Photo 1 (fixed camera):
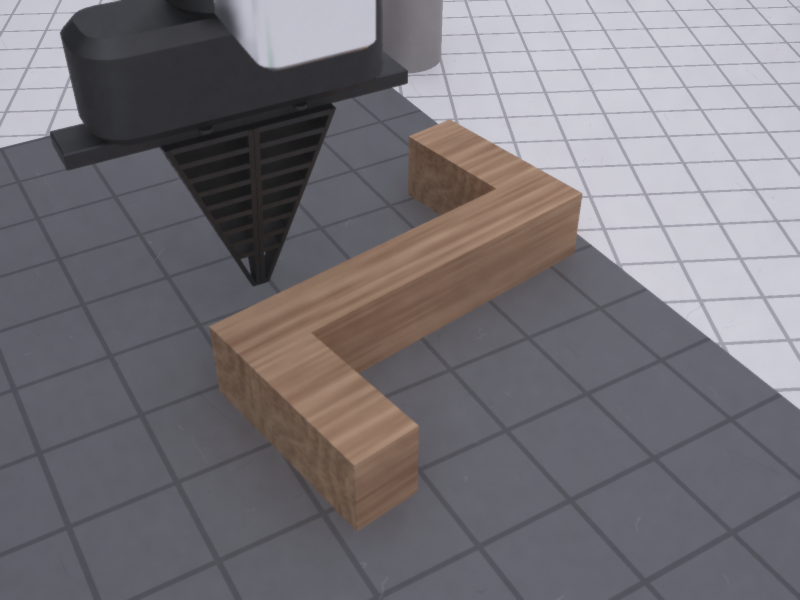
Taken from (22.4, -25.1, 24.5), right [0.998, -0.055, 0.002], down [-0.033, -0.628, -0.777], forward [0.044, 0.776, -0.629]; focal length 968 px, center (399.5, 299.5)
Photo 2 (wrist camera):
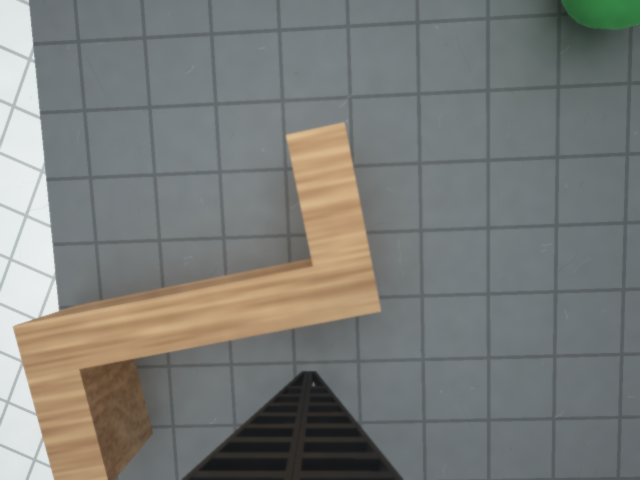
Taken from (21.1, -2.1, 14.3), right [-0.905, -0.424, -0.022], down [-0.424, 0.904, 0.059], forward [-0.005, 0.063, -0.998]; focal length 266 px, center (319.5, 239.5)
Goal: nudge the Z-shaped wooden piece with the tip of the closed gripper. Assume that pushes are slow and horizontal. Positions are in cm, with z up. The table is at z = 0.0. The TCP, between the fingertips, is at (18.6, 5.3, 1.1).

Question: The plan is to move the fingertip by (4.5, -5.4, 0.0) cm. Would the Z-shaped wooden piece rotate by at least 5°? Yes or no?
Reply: Yes
